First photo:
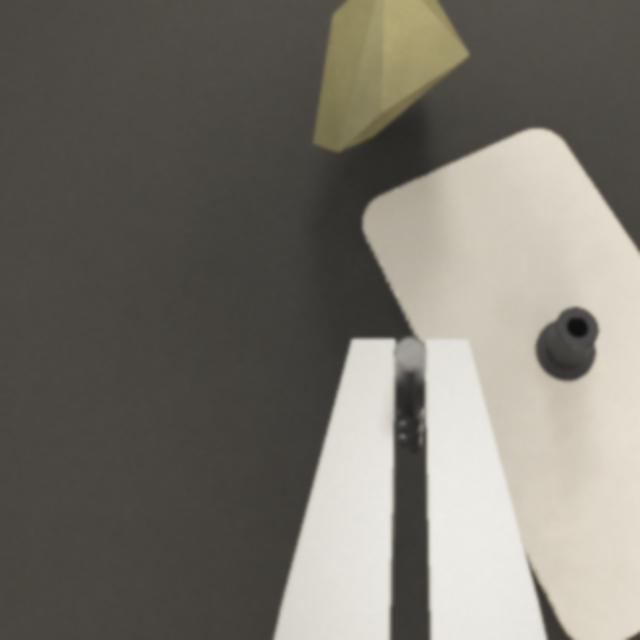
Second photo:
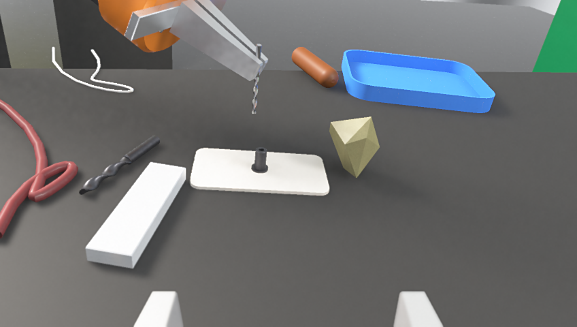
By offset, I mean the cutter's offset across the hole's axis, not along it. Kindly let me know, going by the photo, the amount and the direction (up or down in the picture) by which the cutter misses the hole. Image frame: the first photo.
Down, 22.8 mm

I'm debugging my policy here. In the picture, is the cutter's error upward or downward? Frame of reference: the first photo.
Downward

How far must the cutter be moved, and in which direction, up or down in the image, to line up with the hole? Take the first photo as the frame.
22.8 mm up

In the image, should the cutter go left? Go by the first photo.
No

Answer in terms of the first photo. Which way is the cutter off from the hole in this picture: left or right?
left
